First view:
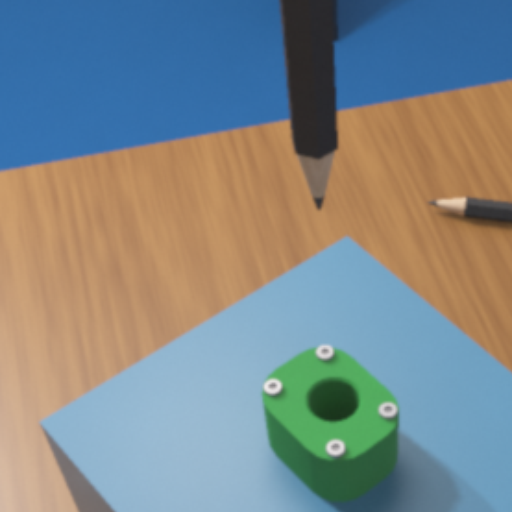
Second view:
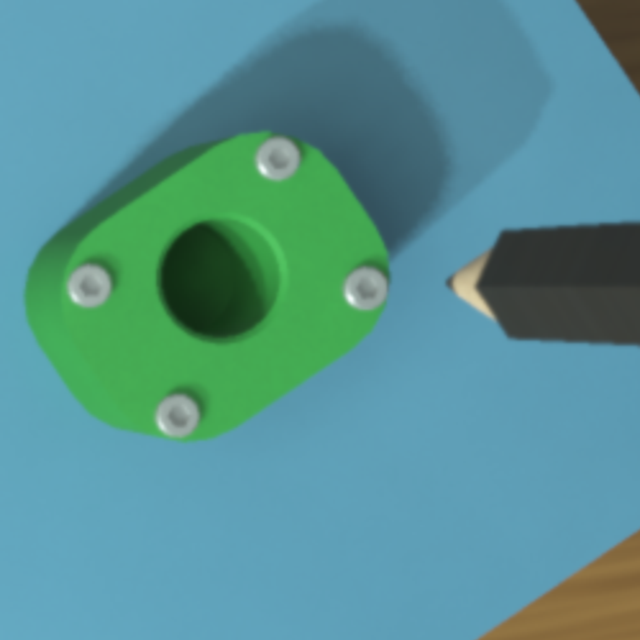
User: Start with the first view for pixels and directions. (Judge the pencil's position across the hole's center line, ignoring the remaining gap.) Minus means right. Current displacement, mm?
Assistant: 1.1 mm
